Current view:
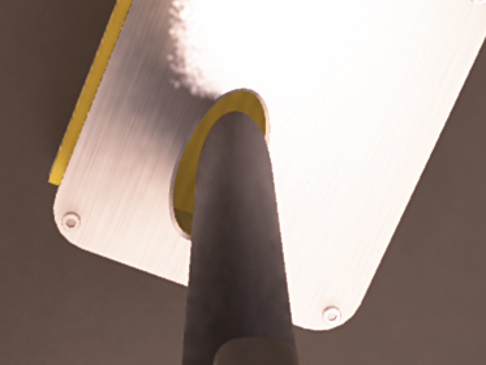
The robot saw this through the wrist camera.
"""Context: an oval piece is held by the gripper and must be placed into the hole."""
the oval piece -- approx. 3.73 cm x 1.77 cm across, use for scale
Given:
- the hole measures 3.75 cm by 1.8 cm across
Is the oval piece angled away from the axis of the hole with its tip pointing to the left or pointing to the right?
right

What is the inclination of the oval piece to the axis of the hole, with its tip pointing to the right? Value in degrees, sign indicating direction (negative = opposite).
6

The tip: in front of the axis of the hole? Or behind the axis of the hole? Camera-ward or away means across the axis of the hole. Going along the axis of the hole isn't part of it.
behind

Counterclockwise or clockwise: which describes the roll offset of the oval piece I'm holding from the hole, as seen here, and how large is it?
Counterclockwise, 22°.

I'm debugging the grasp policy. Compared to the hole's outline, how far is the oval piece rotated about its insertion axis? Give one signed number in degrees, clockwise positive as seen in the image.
-22°

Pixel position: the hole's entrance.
(219, 165)

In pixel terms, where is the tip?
(234, 190)

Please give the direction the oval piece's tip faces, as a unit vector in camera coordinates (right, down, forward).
[0.08, -0.25, 0.96]

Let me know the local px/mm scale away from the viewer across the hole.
4.1

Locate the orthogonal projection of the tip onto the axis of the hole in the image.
(222, 176)

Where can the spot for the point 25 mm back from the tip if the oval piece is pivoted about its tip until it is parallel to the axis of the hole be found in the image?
(248, 230)

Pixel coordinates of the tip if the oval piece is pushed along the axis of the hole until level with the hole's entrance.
(230, 178)
